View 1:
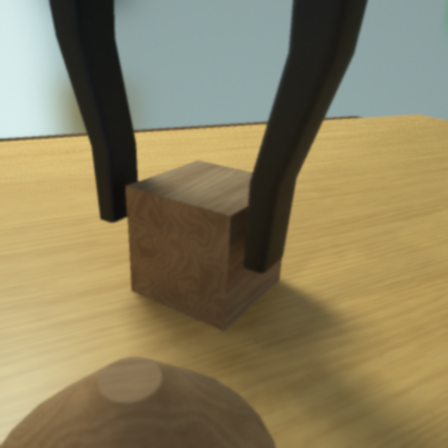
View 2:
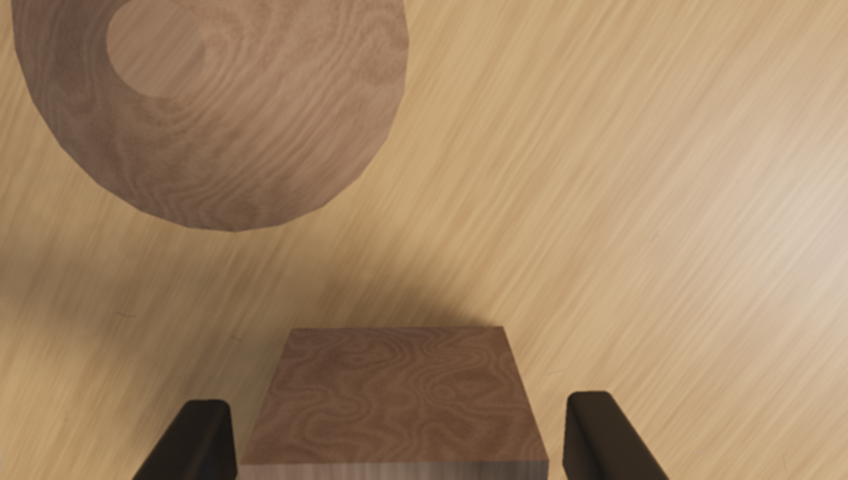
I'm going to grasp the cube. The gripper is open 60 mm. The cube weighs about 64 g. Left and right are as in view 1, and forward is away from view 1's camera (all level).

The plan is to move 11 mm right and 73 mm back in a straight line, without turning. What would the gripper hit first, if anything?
The cube
